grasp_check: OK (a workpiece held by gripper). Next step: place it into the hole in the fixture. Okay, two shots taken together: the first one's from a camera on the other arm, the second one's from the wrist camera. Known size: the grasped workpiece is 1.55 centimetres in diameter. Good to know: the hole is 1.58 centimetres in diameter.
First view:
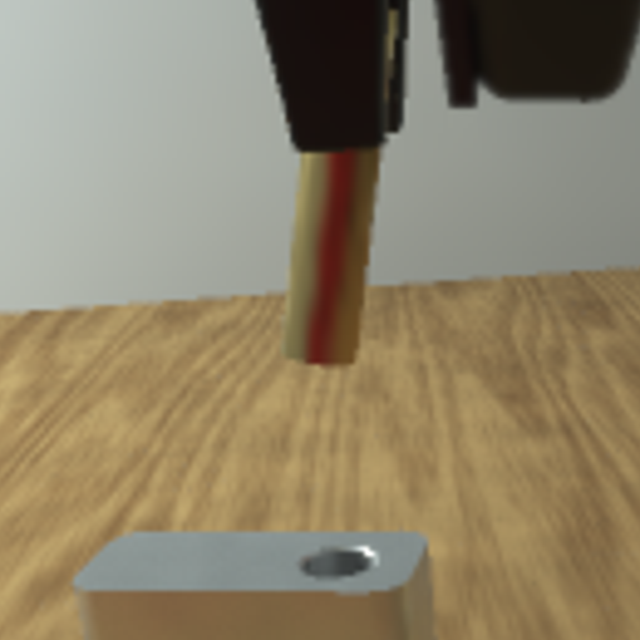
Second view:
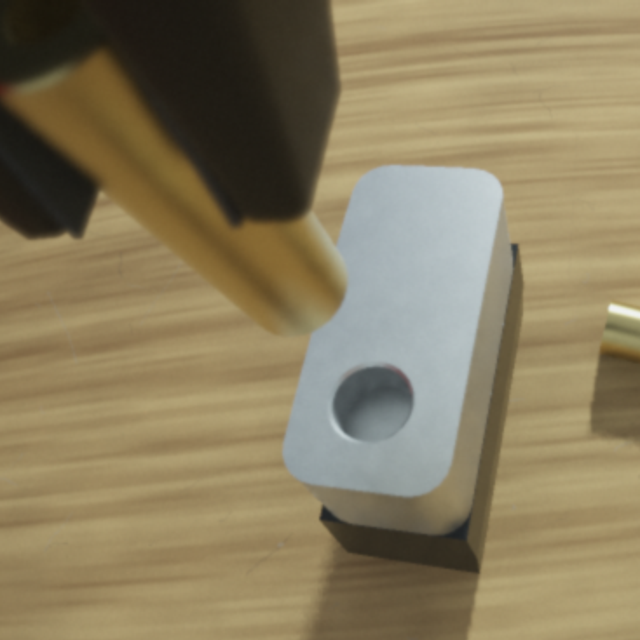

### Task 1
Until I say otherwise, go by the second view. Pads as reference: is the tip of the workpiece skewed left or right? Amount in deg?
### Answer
left, 3°
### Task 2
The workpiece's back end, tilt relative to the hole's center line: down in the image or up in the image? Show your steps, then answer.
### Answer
Tip at (295, 285)
50 mm back along its center line: (143, 112)
If it were straight, that would be at (146, 29)
The difference has a component of 83.2 px down in the image
At about 7.85 px/mm, that's 83.2 / 7.85 = 10.6 mm
Its back end leans asin(10.6 / 50) = 12° that way, so its tip points up in the image
Final answer: down
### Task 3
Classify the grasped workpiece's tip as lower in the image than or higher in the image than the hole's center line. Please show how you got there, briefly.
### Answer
Tip at (295, 285), hole at (370, 401)
Gap along the axis ≈ 45.3 mm
Pushed straight in, it lands at (369, 406)
Its miss has a component of 4.9 px down in the image
Scale that way ≈ 4.83 px/mm
Offset = 4.9 / 4.83 = 1.0 mm
Final answer: lower
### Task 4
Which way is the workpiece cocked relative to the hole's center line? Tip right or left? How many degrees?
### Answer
left, 2°
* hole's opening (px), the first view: (337, 561)
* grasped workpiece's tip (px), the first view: (318, 356)
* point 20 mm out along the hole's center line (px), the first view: (327, 473)
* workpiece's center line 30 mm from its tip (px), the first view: (335, 206)
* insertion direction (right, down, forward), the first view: [0.08, 0.92, 0.39]
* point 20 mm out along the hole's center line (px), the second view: (342, 356)
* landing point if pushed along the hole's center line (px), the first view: (342, 561)
